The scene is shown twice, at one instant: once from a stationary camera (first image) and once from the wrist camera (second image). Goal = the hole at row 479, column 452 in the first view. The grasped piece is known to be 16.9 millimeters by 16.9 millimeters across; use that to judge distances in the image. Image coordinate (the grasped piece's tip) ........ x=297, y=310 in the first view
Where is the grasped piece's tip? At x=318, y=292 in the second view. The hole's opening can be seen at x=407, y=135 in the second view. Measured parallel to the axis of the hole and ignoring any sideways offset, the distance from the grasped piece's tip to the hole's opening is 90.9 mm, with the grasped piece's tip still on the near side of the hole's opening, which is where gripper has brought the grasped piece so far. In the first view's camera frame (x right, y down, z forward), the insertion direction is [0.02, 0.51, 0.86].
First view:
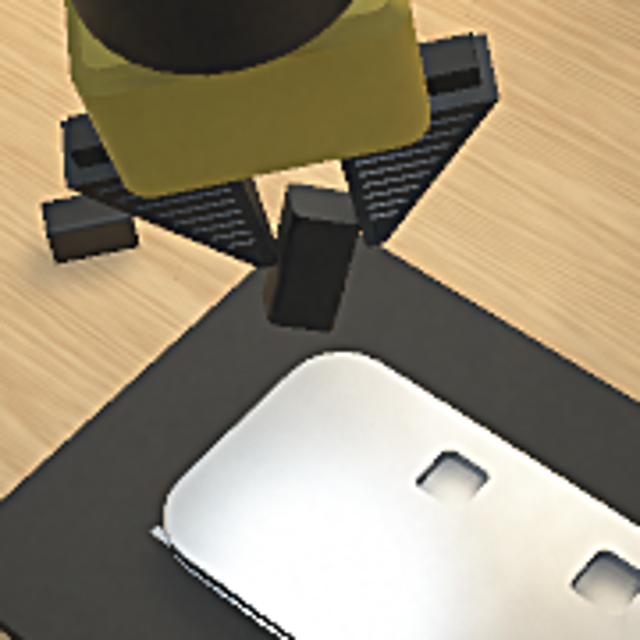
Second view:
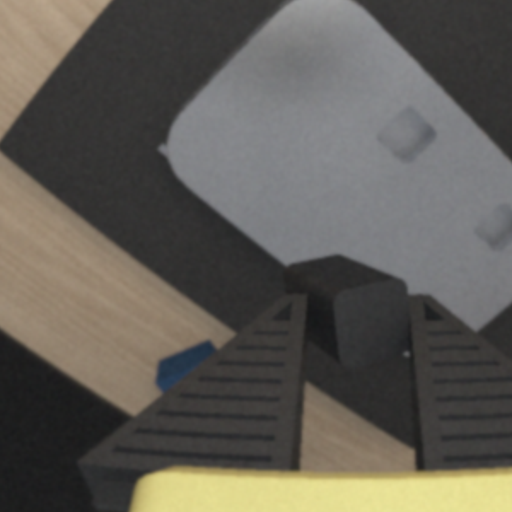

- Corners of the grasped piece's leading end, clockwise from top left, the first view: x=260, y=288, x=326, y=297, x=335, y=333, x=267, y=324
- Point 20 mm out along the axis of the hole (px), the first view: x=452, y=441
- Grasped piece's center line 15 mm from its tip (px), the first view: x=310, y=258
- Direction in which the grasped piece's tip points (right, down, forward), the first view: [-0.26, 0.76, 0.60]
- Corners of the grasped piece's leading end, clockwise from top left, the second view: x=281, y=265, x=346, y=252, x=353, y=317, x=290, y=332
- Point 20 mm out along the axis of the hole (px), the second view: x=418, y=157
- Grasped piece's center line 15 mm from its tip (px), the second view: x=344, y=306
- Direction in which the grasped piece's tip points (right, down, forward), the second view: [-0.43, -0.07, 0.90]
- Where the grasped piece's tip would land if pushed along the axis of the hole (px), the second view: x=299, y=150
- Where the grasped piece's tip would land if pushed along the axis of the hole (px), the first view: x=323, y=505
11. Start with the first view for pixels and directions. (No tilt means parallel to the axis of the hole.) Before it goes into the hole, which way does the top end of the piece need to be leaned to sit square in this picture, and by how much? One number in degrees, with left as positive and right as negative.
17.4°
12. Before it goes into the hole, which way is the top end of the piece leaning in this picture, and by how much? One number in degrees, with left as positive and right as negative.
-17.4°
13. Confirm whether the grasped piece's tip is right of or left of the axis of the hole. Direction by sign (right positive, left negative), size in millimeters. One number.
-39.1
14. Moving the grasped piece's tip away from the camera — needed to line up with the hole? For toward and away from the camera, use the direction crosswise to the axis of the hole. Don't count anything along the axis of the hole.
Yes
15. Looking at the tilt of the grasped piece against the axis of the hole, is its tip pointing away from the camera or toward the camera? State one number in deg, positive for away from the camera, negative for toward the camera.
-20.5
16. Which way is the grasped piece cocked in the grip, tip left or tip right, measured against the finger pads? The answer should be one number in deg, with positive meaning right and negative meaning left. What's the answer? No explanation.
-25.5
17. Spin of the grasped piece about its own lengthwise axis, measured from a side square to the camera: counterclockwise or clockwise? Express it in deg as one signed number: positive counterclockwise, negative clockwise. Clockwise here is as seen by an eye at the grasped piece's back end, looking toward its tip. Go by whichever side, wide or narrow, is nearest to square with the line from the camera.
14.0
